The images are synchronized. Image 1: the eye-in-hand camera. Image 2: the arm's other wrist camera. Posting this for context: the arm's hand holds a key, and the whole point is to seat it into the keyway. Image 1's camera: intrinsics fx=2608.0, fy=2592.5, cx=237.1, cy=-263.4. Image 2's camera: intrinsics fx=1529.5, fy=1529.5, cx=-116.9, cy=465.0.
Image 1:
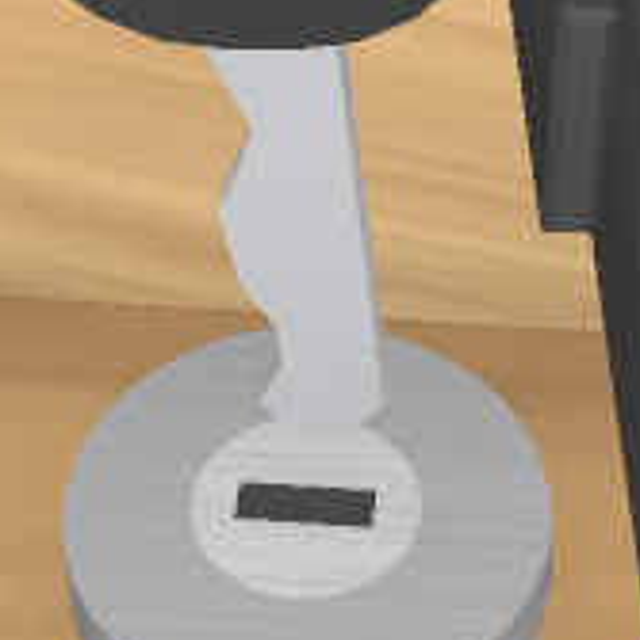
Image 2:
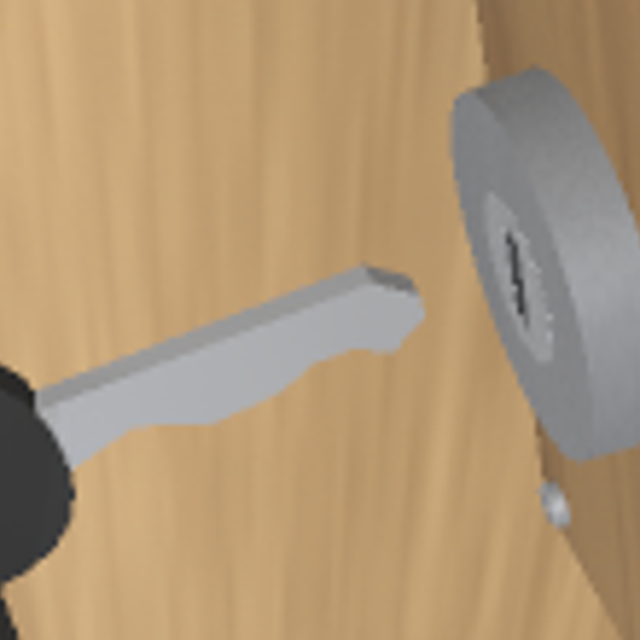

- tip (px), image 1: (323, 422)
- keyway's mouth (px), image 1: (305, 504)
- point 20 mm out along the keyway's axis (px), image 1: (292, 266)
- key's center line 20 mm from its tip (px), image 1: (285, 169)
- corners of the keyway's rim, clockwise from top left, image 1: (240, 481), (376, 490), (372, 528), (233, 518)
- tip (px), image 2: (417, 297)
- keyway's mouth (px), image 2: (517, 278)
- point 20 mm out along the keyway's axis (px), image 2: (261, 360)
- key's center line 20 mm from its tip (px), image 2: (171, 389)
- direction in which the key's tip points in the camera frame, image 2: [0.90, -0.35, -0.25]
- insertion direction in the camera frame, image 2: [0.93, -0.30, -0.21]
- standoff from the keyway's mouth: 7.5 mm
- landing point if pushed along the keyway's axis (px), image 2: (515, 265)
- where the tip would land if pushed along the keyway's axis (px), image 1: (327, 507)

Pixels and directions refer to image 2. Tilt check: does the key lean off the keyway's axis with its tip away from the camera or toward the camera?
toward

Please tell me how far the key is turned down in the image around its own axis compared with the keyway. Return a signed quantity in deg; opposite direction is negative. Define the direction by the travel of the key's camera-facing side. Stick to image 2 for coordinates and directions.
1

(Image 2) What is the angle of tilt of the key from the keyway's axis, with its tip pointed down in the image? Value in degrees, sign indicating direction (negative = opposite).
-3

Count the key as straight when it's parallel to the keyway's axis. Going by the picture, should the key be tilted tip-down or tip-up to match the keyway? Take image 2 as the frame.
tip-down

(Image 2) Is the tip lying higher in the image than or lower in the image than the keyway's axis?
higher

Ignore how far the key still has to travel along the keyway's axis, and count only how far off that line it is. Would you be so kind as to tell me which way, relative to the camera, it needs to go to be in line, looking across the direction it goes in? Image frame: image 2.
Away from the camera

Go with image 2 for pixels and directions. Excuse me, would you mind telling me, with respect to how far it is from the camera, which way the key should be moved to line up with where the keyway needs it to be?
Farther from the camera
